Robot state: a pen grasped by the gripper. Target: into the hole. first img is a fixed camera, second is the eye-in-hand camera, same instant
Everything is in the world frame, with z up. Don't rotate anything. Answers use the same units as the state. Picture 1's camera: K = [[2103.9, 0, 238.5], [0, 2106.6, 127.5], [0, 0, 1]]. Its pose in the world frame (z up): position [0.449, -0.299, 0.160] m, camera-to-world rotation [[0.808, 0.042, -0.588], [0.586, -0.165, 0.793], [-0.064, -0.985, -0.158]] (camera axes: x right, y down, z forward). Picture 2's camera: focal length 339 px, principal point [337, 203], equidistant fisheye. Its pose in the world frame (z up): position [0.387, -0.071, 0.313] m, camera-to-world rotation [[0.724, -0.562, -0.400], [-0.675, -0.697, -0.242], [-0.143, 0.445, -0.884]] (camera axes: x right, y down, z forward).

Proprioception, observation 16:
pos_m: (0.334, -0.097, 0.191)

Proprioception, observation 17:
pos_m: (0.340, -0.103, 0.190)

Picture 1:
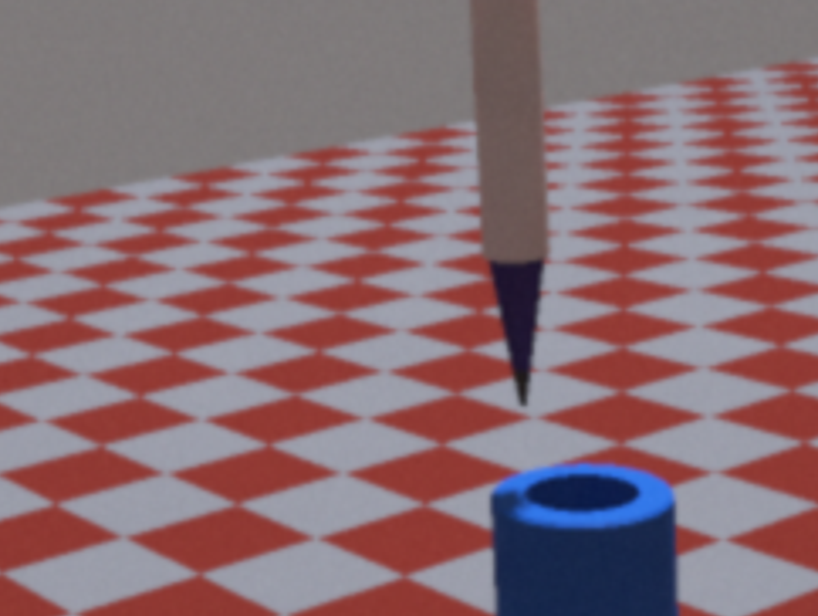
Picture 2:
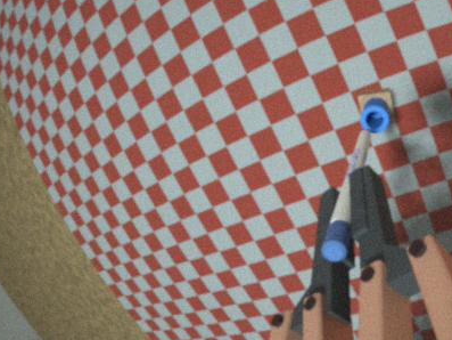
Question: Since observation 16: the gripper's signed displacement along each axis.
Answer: (0.006, -0.006, -0.001)
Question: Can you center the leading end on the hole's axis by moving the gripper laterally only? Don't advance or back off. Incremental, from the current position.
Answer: (0.007, 0.000, 0.000)
